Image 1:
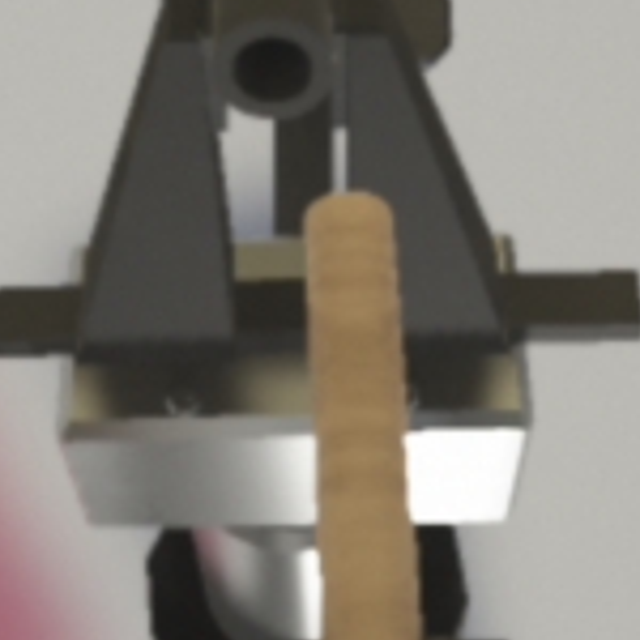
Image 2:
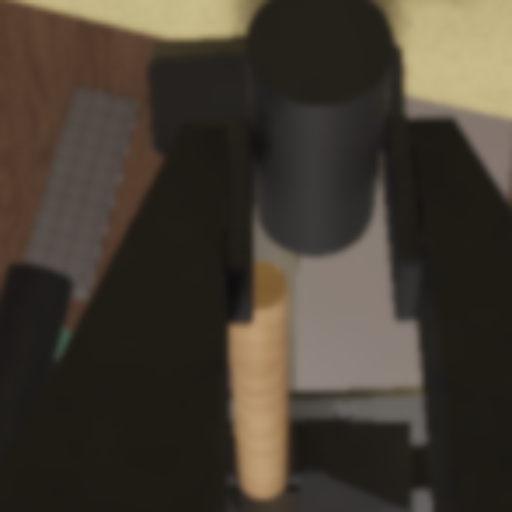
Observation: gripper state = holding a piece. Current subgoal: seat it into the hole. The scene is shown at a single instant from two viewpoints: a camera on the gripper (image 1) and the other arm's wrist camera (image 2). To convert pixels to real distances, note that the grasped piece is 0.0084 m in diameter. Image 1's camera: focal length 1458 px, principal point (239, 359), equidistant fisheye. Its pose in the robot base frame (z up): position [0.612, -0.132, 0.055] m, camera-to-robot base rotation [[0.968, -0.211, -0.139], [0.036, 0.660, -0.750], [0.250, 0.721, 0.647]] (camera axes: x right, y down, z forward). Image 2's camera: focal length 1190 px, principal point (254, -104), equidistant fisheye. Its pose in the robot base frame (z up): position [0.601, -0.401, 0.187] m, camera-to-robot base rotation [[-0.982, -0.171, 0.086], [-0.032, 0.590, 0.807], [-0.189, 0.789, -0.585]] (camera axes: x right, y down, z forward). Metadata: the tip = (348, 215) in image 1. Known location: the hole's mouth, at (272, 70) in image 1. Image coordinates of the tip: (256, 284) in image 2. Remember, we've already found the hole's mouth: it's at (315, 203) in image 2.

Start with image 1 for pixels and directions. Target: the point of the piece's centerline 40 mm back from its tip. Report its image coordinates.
(367, 598)

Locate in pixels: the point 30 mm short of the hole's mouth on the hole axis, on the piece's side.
(272, 251)

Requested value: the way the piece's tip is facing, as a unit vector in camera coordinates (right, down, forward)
[0.00, -0.85, 0.53]

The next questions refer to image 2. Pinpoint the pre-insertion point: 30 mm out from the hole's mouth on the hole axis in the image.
(311, 298)

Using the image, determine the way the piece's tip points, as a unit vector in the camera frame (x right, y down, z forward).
[-0.02, -0.79, -0.61]

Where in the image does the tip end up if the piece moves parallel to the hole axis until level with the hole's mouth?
(250, 199)

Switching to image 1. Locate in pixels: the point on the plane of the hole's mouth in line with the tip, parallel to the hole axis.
(339, 63)

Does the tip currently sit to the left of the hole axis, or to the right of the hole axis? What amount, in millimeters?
Right, 7.4 mm

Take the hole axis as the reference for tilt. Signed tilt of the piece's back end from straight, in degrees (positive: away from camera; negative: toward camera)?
+11.6°

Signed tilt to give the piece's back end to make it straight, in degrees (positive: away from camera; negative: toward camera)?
-11.6°

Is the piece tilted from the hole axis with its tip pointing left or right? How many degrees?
Left, 0.6 degrees

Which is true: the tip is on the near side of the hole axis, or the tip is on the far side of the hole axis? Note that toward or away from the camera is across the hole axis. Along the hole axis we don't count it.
Near side

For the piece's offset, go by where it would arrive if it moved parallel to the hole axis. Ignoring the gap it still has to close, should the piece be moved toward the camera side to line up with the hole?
No
